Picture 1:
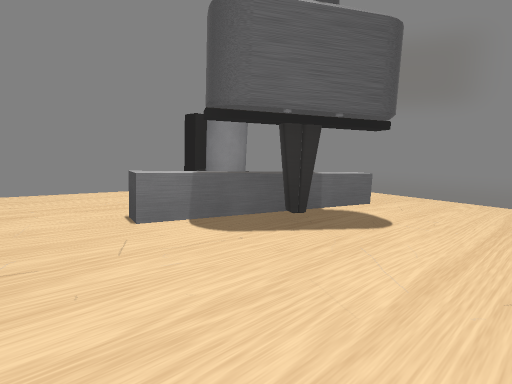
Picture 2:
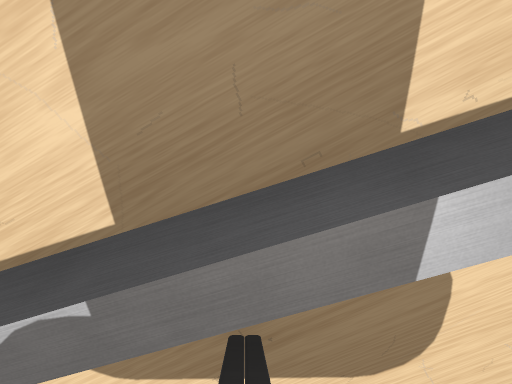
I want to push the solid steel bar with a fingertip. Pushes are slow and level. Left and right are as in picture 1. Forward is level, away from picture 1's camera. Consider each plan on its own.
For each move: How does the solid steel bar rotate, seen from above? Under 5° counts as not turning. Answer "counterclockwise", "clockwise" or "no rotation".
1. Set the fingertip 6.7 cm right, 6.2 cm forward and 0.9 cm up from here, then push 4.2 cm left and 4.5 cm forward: counterclockwise
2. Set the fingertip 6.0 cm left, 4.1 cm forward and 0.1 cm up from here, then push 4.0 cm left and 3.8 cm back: no rotation
